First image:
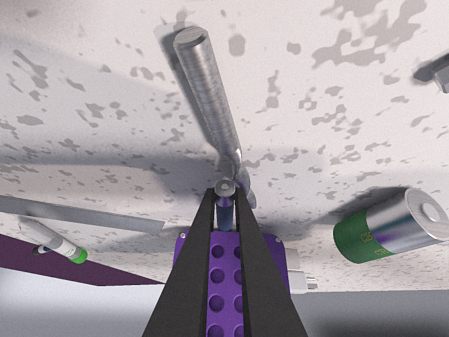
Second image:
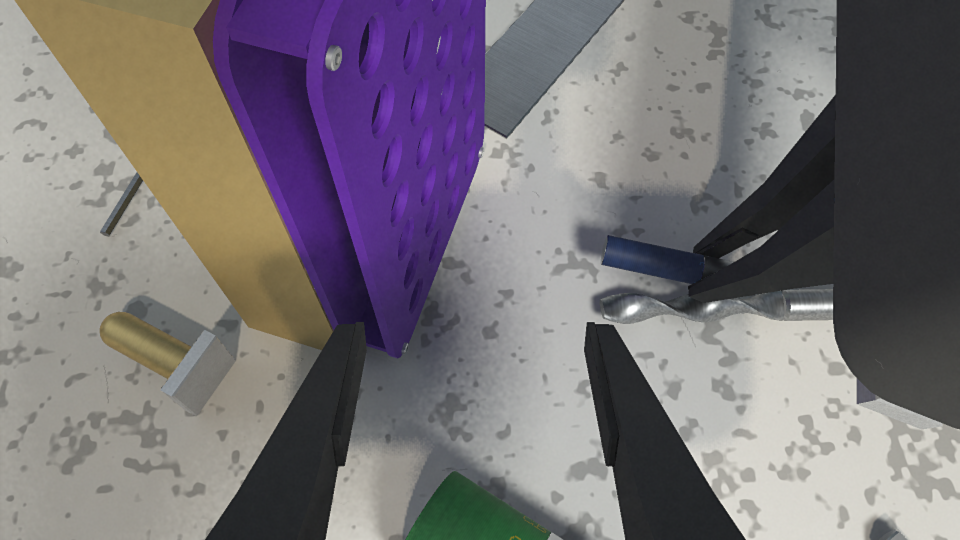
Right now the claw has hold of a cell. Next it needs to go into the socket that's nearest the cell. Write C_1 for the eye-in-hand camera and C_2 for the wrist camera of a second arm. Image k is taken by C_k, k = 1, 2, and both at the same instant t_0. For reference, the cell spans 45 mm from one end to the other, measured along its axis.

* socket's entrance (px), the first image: (217, 250)
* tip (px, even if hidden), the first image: (224, 223)
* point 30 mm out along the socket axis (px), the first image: (220, 239)
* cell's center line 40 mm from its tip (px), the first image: (224, 191)
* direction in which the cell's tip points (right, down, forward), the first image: [0.00, 0.60, 0.80]
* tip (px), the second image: (603, 249)
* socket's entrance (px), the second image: (453, 201)
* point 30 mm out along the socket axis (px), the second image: (536, 224)
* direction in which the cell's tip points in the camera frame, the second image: [-0.98, -0.21, 0.06]
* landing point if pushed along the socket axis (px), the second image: (452, 208)
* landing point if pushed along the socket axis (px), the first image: (218, 246)
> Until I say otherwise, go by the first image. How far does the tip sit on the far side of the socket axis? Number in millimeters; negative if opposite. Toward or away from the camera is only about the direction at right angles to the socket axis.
3.4
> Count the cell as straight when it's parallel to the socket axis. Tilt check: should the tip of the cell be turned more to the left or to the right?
left
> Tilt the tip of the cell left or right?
Left
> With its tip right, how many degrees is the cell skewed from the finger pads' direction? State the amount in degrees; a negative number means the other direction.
0
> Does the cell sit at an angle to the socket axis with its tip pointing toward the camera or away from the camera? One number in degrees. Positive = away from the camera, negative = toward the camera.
-1
